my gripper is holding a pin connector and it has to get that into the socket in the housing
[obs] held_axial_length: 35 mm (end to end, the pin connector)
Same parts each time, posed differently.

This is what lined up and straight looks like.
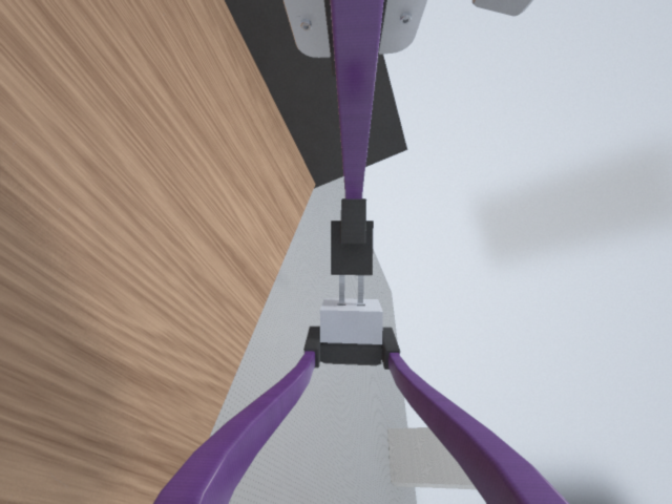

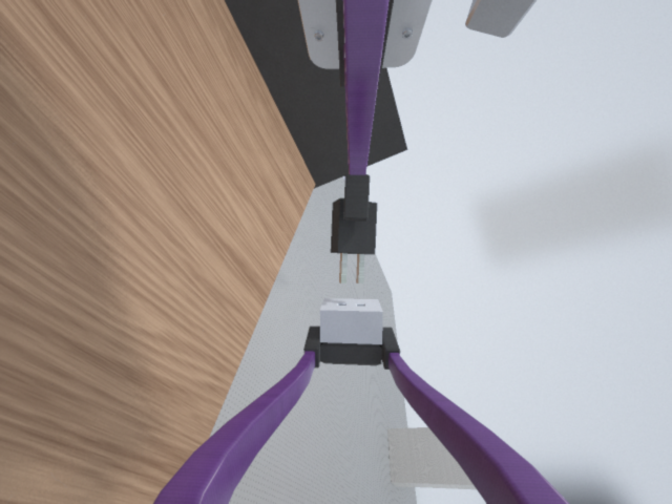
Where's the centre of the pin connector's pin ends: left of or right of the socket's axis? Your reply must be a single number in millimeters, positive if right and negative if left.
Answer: 0
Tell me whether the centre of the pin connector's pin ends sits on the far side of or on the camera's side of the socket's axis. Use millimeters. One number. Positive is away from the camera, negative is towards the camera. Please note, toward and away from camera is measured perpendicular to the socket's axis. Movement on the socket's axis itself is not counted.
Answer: 0
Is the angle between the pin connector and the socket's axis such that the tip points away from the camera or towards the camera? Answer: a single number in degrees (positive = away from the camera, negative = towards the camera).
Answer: -7.0
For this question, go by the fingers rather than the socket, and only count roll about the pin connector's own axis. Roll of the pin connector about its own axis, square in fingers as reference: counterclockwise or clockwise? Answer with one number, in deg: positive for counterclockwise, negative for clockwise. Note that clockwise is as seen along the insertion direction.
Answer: 24.1
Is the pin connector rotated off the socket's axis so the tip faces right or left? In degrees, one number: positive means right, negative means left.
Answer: -1.8
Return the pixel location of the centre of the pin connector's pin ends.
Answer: [351, 283]
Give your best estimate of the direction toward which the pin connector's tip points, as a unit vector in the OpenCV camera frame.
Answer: [-0.04, 1.00, 0.01]

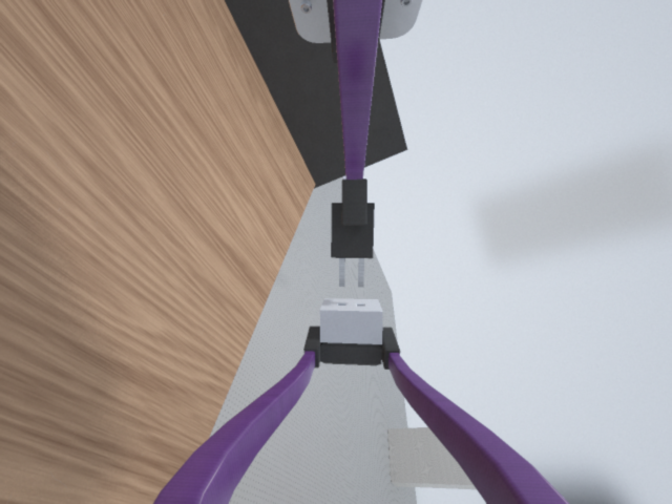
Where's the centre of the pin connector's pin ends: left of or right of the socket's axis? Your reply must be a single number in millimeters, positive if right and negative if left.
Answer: 0
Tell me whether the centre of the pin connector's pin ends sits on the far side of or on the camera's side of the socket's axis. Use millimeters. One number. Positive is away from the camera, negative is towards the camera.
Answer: 0
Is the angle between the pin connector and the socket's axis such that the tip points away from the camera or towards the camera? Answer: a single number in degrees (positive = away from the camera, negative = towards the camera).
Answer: 0.0
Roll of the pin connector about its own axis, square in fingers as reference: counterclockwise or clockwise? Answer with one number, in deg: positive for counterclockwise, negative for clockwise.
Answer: 0.0
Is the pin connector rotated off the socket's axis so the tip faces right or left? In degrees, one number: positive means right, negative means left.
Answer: -0.4
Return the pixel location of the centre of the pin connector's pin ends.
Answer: [351, 286]
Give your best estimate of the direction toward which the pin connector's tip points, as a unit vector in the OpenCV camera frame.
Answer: [-0.01, 0.99, 0.13]

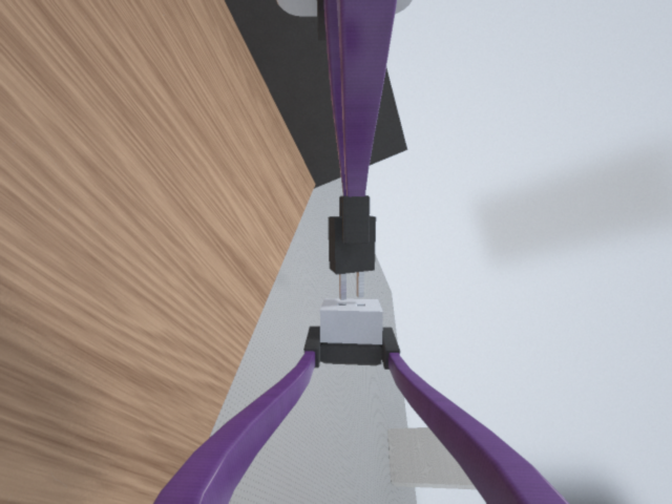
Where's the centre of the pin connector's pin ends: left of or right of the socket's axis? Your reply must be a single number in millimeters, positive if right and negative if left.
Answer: 0
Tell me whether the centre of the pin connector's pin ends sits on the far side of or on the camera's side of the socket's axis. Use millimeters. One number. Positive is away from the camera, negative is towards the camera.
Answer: 0
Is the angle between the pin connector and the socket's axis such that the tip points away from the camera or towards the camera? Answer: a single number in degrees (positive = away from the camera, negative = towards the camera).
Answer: 7.8
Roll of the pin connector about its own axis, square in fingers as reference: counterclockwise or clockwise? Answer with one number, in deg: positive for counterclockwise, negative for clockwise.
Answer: 14.9
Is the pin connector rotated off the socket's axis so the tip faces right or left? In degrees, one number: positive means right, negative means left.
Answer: 0.5
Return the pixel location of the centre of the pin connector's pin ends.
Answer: [351, 297]
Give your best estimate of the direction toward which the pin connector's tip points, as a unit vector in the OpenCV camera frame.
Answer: [0.02, 0.97, 0.26]

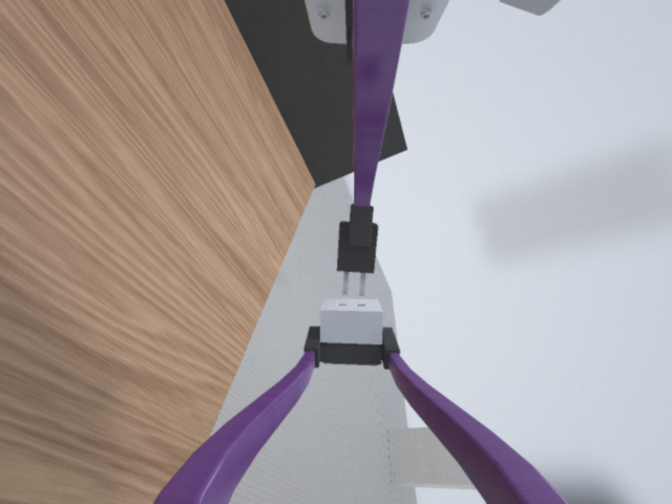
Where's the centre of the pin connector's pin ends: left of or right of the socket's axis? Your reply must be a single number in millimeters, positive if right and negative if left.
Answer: 1
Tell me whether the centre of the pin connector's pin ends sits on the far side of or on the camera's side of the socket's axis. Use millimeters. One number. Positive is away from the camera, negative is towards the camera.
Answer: 13
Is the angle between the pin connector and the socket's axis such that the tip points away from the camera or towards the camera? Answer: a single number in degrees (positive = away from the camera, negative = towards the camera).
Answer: 7.3
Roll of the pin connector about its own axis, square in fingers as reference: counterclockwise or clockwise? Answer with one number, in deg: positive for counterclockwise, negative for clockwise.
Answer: 0.0
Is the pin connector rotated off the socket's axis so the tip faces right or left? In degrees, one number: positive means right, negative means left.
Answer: -3.4
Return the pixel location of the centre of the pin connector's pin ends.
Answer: [353, 294]
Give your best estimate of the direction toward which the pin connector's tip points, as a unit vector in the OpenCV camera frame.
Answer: [-0.05, 0.97, 0.25]

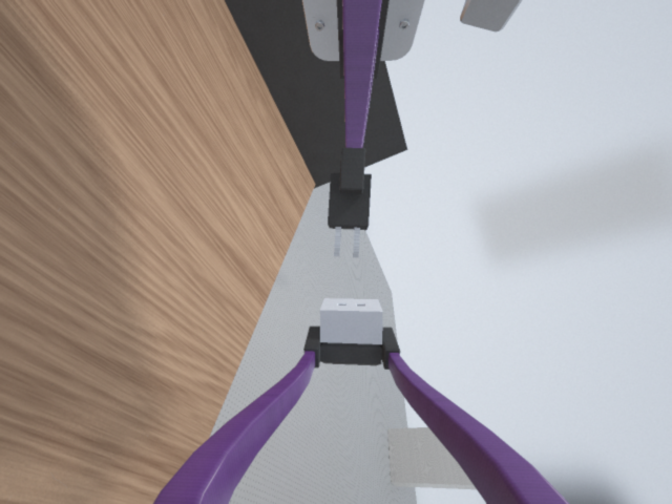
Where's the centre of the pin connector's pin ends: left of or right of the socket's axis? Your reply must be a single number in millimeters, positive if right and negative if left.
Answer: -2
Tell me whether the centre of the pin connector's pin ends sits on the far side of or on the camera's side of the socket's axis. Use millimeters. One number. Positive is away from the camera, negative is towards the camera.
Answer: 1
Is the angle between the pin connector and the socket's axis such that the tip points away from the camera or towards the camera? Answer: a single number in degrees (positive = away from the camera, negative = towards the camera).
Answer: -10.0
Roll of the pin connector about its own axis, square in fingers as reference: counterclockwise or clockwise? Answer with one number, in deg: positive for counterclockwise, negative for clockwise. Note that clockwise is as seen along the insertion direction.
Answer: 0.0
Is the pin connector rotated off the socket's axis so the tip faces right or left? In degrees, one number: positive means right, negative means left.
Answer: -2.9
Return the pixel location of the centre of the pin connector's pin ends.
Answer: [346, 257]
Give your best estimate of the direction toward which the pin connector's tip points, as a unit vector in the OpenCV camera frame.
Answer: [-0.06, 1.00, -0.05]

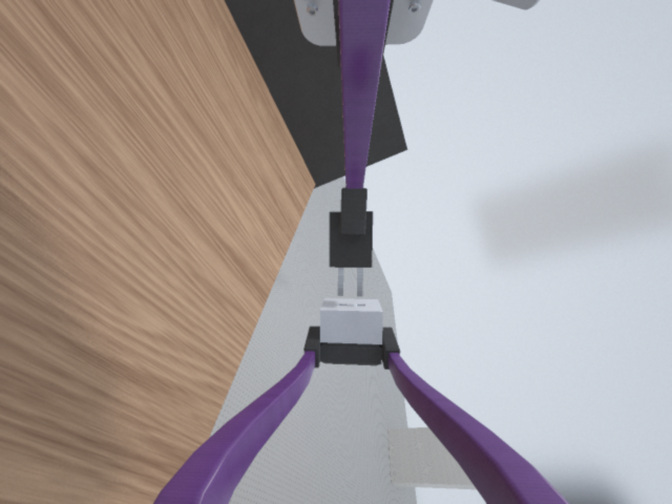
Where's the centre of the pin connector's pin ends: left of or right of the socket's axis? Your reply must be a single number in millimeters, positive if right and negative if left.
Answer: 0
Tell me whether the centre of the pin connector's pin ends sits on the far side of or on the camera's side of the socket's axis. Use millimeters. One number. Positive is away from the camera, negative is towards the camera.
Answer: -2
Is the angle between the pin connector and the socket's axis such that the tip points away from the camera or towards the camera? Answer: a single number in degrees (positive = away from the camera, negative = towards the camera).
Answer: 0.0
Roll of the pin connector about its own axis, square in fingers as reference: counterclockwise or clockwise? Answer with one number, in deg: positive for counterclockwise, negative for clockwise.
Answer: 0.0
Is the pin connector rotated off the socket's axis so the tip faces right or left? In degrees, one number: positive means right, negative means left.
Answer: 0.0
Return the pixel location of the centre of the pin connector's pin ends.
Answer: [350, 295]
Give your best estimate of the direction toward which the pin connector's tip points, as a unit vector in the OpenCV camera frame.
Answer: [0.00, 0.99, 0.12]
